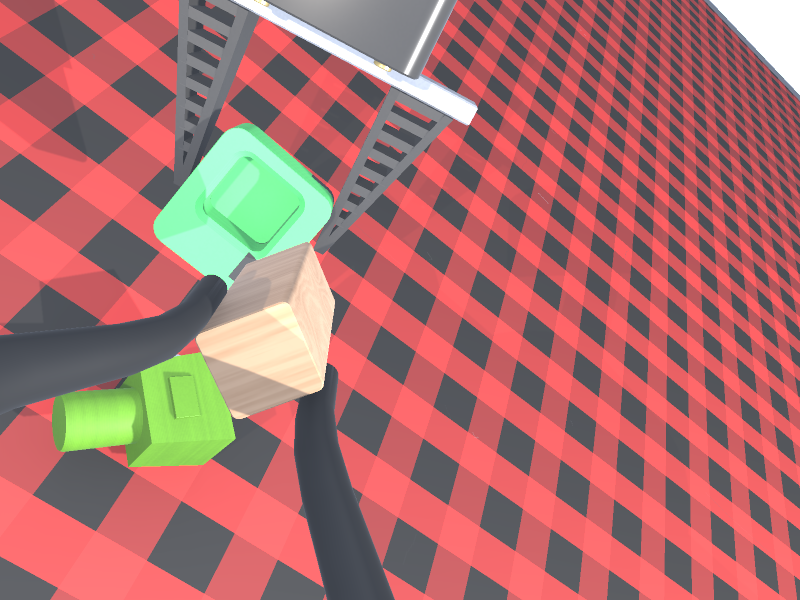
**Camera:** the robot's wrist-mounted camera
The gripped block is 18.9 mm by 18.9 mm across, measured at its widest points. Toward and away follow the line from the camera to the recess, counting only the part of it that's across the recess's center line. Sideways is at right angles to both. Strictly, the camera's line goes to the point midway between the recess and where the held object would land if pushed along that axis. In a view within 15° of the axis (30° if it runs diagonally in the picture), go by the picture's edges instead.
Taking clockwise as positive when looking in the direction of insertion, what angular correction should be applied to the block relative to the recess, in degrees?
-28°
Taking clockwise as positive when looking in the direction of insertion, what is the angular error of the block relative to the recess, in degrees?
28°
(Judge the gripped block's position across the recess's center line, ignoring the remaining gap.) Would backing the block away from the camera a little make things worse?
Yes
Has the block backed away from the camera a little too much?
Yes
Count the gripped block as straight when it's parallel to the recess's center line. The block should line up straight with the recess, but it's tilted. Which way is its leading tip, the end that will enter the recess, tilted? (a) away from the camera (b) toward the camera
a
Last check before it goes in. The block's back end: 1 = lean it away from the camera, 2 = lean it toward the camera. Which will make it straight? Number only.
1
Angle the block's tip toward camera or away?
toward
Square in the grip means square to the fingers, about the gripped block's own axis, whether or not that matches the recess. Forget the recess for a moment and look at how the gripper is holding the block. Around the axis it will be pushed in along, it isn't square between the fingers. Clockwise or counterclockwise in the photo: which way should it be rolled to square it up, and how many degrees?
counterclockwise, 28 degrees
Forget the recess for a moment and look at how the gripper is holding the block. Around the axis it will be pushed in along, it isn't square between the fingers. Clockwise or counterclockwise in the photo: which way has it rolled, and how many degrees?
clockwise, 28 degrees
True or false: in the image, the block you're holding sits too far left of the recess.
False
